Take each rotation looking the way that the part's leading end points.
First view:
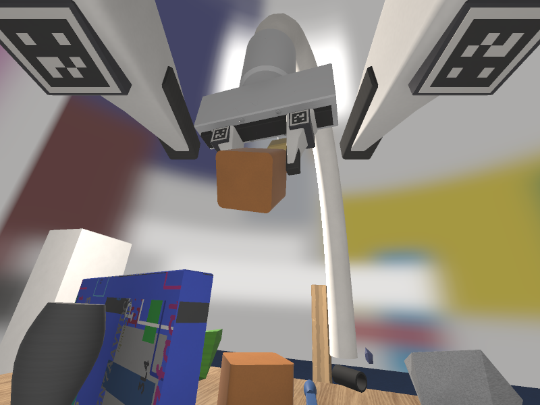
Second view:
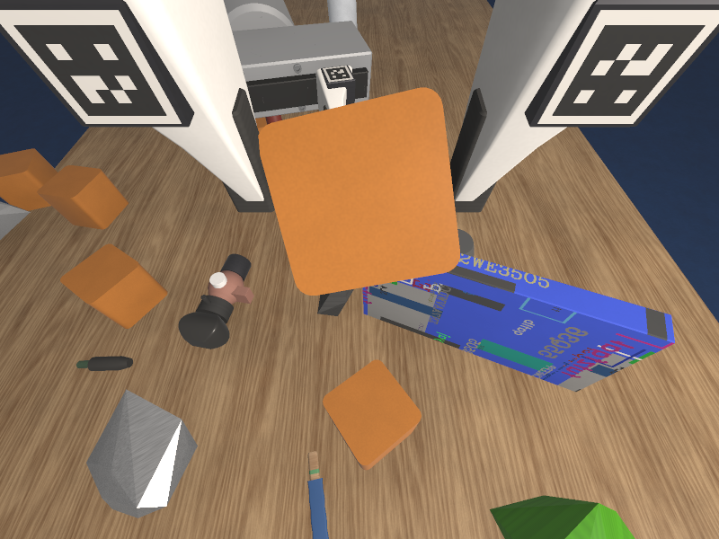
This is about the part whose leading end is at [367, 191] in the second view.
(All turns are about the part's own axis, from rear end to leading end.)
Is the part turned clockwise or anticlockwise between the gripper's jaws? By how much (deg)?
Anticlockwise, 12°
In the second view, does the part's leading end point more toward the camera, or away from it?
Away
